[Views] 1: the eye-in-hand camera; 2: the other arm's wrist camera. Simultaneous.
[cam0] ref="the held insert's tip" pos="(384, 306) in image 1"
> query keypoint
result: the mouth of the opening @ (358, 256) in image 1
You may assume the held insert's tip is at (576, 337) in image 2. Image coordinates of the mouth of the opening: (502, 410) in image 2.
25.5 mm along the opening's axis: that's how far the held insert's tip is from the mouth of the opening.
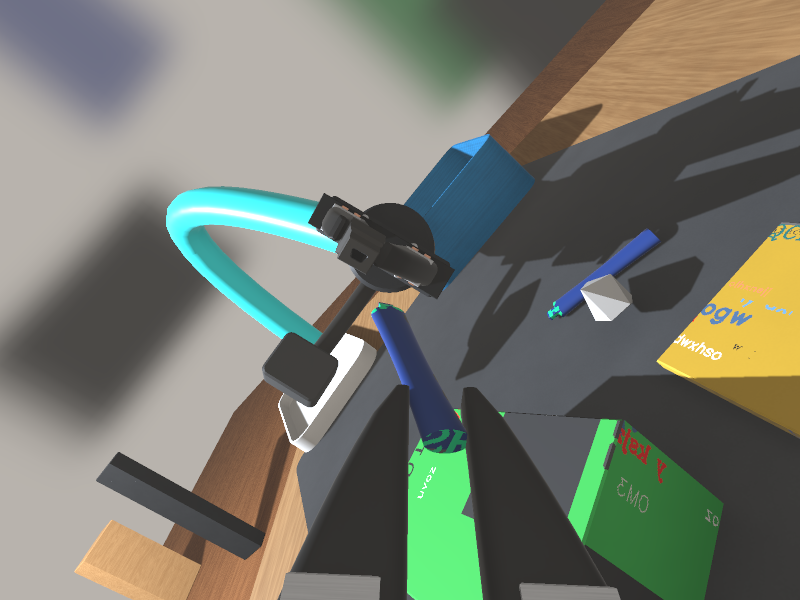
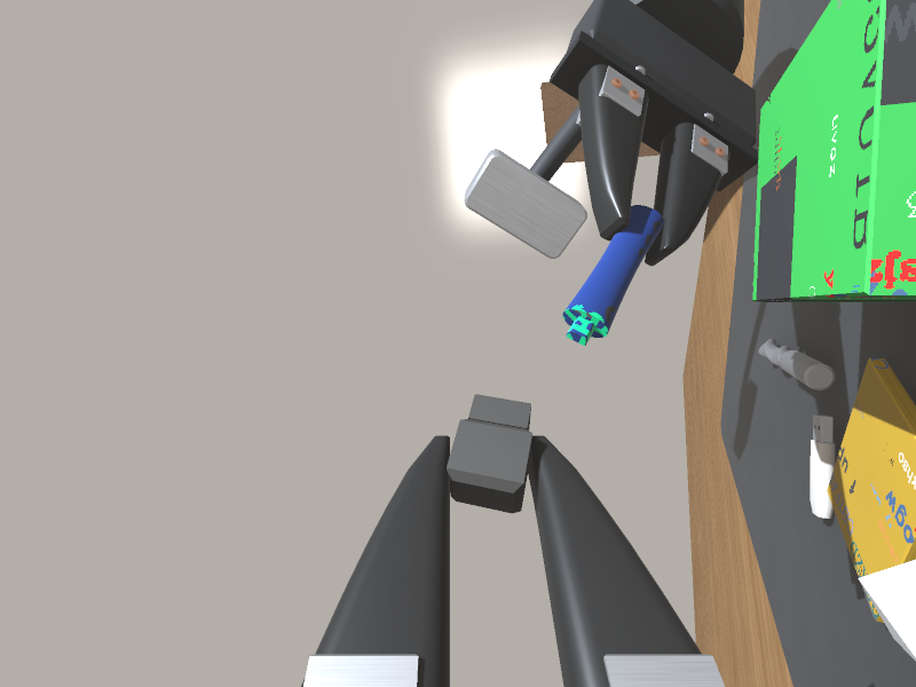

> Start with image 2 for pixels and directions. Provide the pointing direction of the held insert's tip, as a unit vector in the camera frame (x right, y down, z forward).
[-0.50, 0.63, -0.60]
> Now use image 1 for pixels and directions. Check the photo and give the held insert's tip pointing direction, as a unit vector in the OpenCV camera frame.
[-0.25, -0.49, 0.84]
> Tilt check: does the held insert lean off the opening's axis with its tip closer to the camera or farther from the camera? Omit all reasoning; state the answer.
Closer
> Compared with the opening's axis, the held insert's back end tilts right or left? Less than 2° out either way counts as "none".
Right
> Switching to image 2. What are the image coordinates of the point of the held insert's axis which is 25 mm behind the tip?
(606, 286)
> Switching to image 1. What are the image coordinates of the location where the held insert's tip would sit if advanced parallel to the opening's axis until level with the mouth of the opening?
(386, 280)
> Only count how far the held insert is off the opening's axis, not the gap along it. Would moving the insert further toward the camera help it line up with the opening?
Yes
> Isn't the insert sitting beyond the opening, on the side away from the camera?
Yes
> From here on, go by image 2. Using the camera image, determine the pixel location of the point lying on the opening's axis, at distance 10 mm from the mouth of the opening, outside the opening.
(509, 379)
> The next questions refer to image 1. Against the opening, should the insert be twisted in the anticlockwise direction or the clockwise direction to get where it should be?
clockwise
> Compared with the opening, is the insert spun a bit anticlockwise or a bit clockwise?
anticlockwise
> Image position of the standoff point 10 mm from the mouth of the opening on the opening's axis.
(355, 264)
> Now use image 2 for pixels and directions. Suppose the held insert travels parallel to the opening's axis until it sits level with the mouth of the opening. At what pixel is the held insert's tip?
(566, 414)
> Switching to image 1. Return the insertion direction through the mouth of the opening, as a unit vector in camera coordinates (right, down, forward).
[0.01, -0.43, 0.90]
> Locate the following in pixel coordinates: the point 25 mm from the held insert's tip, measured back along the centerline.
(402, 344)
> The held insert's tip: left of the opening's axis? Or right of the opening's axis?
Right
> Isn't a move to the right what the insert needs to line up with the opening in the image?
No
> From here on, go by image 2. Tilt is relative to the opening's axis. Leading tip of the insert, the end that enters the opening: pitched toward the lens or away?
Toward the lens
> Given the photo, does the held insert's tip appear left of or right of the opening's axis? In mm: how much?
15.6 mm right
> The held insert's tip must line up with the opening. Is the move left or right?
Left
